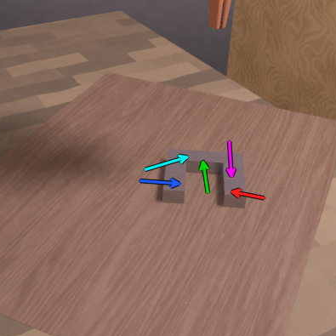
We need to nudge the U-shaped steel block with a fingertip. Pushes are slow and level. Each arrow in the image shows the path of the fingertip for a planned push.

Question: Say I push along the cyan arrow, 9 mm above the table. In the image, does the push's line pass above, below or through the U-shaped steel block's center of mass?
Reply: Above it

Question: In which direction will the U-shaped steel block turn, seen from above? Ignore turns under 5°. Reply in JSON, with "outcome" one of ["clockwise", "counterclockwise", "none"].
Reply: {"outcome": "clockwise"}
